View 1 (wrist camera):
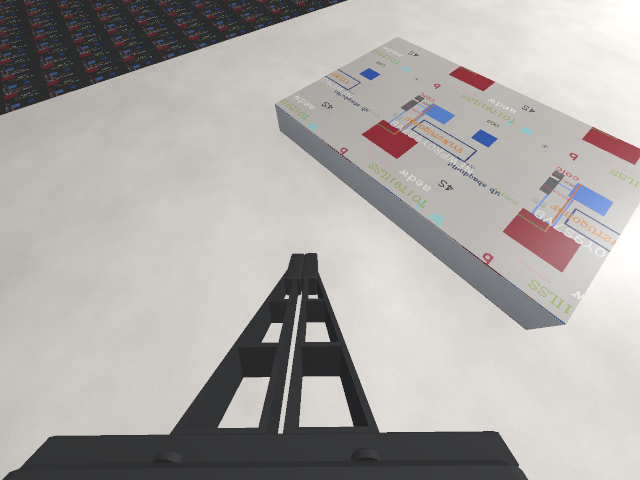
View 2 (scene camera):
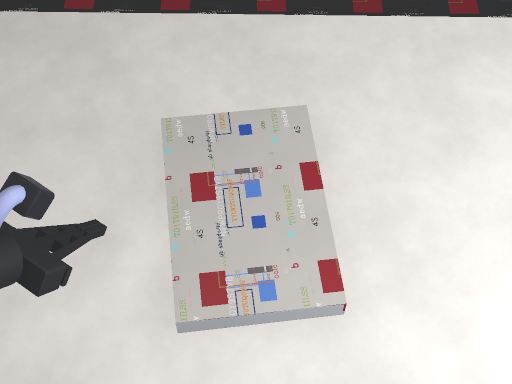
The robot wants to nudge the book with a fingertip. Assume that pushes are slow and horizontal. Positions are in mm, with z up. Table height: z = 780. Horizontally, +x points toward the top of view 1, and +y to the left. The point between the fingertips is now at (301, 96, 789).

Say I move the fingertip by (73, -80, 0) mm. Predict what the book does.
It slides along with almost no turn.

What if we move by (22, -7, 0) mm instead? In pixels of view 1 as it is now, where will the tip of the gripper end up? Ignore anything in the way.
(316, 227)
